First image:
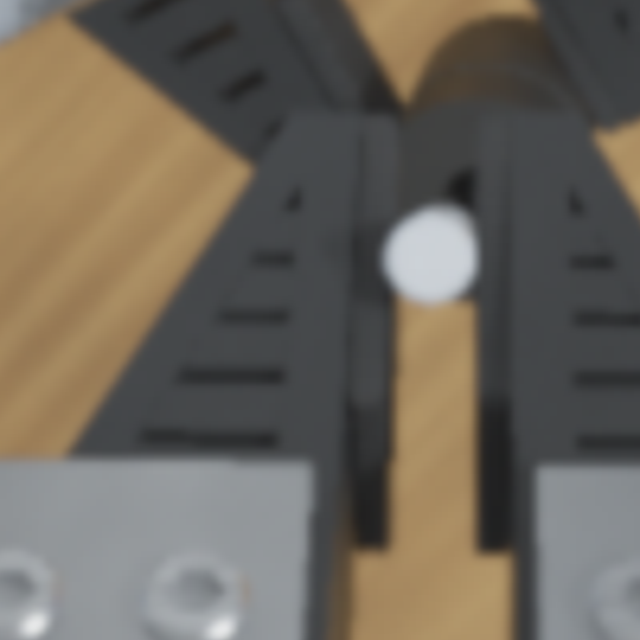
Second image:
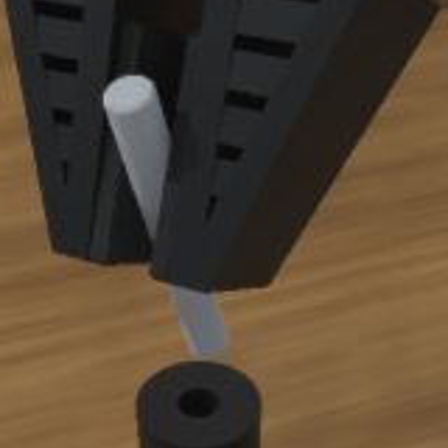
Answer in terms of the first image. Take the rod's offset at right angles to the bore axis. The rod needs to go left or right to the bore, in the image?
Right
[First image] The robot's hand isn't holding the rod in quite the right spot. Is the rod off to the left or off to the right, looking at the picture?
It's off to the left.
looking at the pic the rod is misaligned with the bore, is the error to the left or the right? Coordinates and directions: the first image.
to the left
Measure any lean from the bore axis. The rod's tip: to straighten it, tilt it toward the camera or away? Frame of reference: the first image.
Toward, by 16°.
